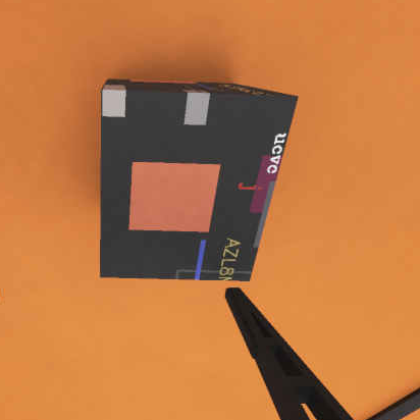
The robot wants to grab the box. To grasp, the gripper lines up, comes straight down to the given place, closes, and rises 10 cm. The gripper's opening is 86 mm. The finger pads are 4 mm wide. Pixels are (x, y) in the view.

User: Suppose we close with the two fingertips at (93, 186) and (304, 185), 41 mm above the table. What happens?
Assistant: It's held firmly, and lifts cleanly.
